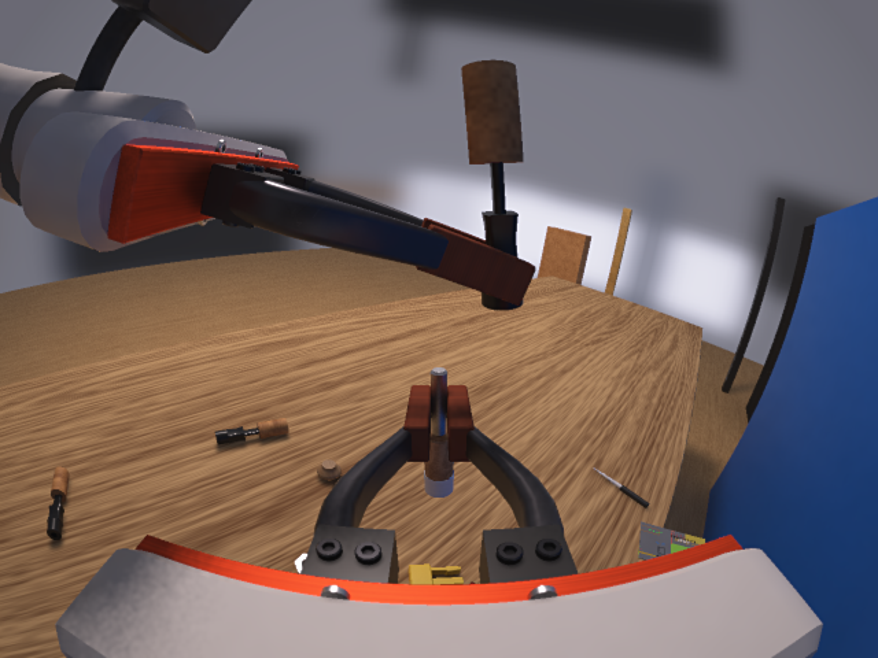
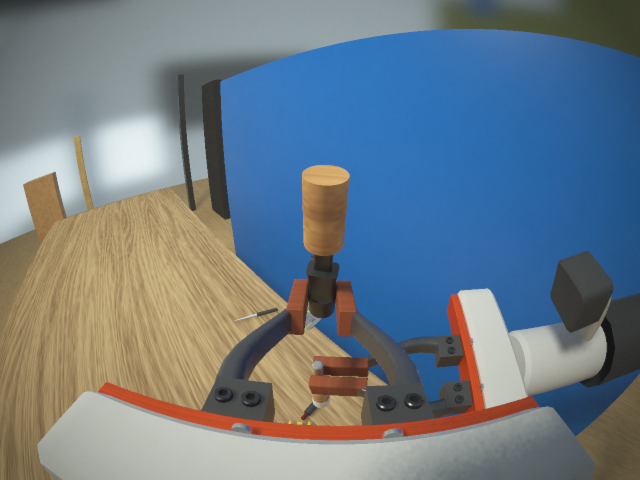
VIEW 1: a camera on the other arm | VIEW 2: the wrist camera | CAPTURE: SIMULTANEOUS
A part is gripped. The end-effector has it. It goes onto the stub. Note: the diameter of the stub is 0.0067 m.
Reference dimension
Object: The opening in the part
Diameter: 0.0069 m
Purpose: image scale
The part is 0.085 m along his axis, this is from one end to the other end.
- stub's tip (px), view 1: [438, 369]
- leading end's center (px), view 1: [502, 303]
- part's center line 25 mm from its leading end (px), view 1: [500, 236]
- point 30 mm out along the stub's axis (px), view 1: [438, 294]
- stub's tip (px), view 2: [317, 364]
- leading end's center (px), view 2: [321, 307]
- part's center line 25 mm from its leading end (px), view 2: [322, 279]
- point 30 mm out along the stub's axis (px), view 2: [314, 336]
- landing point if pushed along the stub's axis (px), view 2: [323, 334]
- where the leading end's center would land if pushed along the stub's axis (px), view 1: [498, 369]
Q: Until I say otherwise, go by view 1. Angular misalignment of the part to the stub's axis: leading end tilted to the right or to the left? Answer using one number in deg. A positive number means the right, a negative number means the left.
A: 4
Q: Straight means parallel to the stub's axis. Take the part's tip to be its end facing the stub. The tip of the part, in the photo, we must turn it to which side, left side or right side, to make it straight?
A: left
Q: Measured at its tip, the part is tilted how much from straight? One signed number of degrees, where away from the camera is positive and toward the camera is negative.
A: +4°
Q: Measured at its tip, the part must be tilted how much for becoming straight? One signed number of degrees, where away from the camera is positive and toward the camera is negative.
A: -4°
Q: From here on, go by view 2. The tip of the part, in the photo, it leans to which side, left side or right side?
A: left
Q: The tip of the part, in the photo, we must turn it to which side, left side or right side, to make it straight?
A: right
